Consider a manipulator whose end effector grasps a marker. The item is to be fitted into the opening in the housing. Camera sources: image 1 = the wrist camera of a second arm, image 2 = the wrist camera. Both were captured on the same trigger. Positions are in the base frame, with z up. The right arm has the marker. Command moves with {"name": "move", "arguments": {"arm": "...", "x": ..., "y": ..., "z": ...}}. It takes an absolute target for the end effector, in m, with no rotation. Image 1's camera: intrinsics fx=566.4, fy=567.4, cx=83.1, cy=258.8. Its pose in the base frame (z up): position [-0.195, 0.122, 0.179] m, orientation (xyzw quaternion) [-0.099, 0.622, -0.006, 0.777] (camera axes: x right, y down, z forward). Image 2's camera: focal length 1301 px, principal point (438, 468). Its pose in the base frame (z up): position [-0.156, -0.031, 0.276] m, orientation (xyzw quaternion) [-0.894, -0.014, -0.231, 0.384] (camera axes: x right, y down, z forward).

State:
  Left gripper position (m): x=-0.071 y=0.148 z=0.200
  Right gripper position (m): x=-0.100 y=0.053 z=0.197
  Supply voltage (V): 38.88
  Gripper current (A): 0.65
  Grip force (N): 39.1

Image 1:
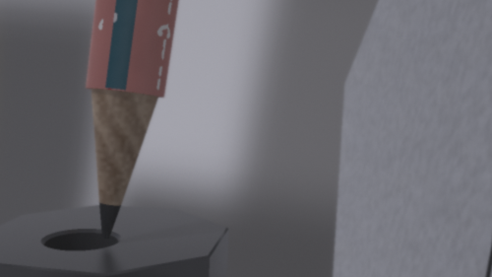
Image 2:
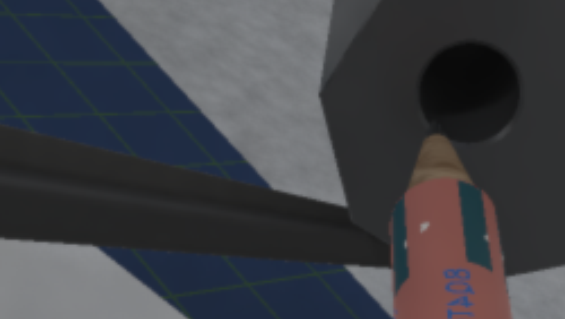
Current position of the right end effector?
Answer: x=-0.100 y=0.053 z=0.197
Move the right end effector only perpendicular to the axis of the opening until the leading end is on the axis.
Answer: {"name": "move", "arguments": {"arm": "right", "x": -0.097, "y": 0.053, "z": 0.203}}
